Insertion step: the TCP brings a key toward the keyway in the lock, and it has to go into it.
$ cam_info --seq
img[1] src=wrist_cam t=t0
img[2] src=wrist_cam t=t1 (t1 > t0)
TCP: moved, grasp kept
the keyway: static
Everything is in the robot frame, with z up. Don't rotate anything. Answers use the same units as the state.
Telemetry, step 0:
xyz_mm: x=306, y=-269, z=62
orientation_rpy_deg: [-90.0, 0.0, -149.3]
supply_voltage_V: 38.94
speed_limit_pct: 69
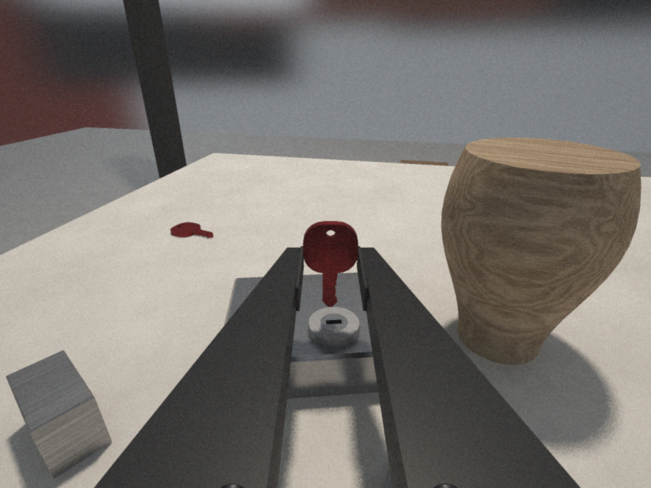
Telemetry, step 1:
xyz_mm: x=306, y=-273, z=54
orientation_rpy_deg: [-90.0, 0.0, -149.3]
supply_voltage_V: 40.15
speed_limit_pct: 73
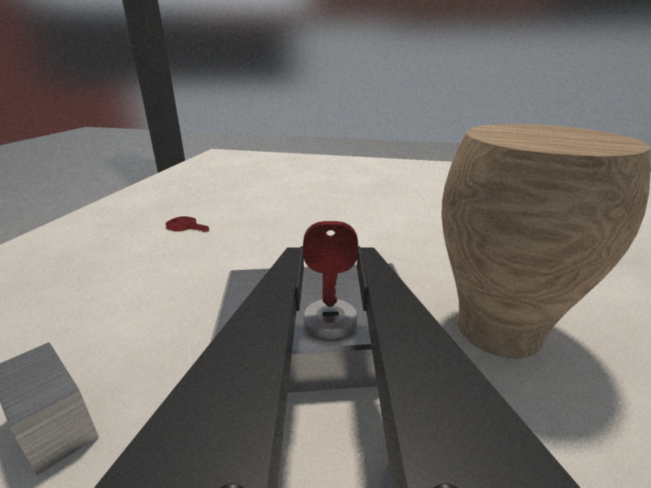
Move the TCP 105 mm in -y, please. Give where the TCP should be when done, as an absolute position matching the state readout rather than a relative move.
x=306, y=-378, z=54

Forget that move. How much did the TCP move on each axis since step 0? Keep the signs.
x=0, y=-4, z=-8

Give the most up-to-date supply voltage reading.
40.15 V

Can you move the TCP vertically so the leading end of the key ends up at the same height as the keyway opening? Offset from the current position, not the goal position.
x=0, y=0, z=-2
